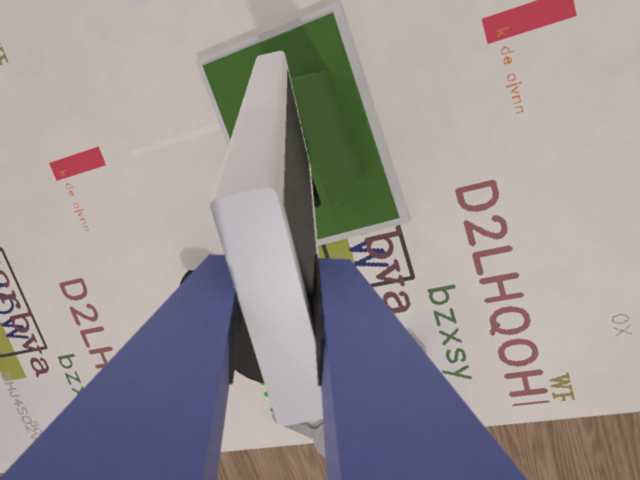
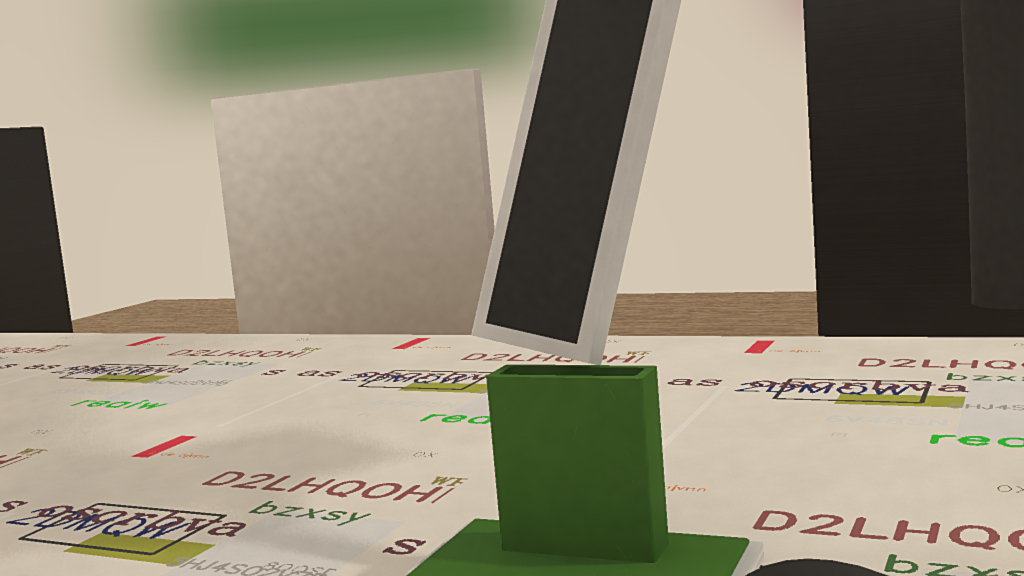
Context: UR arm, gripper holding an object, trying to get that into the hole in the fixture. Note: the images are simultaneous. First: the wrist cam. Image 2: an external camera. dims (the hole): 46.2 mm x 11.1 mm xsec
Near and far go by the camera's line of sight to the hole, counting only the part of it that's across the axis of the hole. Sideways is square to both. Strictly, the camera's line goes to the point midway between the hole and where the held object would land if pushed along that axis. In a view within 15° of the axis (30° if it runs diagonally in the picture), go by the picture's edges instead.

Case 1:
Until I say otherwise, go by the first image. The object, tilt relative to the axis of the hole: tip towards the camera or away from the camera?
Away
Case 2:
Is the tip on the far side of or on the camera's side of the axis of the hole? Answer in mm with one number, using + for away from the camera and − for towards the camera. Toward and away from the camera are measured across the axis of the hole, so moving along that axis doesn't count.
-7
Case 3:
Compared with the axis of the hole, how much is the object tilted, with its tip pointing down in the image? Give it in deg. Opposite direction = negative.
-14
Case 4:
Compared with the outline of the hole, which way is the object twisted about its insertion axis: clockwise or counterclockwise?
It's twisted clockwise.
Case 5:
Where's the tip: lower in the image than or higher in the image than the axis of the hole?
Higher
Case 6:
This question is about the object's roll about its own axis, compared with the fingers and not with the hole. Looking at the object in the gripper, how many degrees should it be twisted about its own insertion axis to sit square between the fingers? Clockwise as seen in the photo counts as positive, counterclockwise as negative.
15°
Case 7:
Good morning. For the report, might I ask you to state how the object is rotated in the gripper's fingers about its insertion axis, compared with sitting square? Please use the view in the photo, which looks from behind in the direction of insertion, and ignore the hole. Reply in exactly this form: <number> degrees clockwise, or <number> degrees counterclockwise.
15 degrees counterclockwise
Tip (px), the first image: (284, 115)
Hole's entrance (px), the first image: (289, 153)
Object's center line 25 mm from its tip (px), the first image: (283, 134)
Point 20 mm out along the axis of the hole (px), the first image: (270, 164)
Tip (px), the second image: (534, 349)
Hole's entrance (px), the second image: (570, 371)
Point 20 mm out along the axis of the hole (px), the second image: (565, 309)
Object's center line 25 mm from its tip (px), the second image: (551, 275)
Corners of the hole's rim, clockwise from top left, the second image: (497, 374), (510, 366), (645, 367), (635, 376)
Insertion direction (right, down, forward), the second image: [0.09, 0.99, 0.14]
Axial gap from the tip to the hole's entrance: 6 mm
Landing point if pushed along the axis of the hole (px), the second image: (536, 366)
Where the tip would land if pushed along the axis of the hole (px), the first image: (289, 113)
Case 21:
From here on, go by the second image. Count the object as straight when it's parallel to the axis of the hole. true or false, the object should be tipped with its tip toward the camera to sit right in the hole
false
